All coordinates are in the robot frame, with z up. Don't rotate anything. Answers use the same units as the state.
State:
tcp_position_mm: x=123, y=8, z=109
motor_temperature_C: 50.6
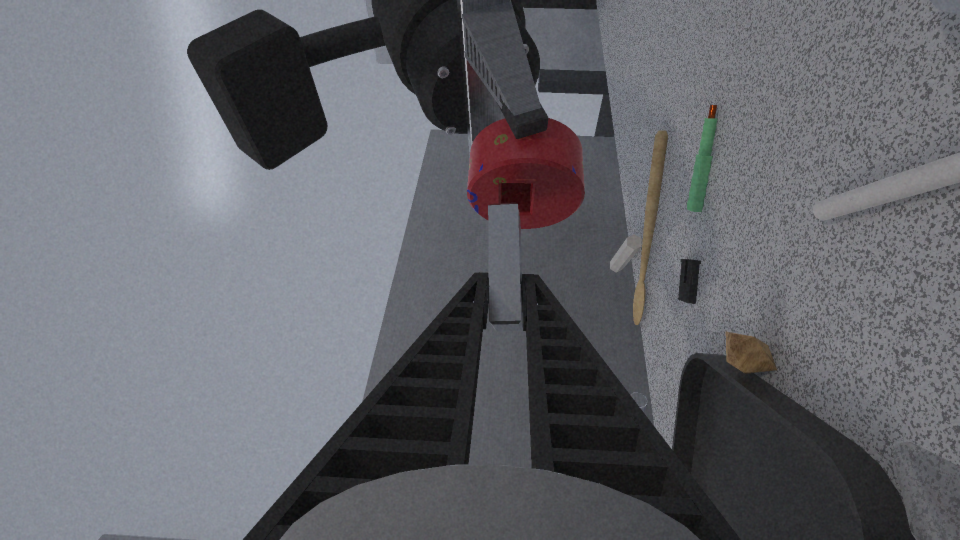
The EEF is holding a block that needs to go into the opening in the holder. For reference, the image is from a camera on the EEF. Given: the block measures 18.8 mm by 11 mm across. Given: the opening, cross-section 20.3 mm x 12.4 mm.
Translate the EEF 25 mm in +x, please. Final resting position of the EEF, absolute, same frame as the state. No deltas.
x=148, y=8, z=109
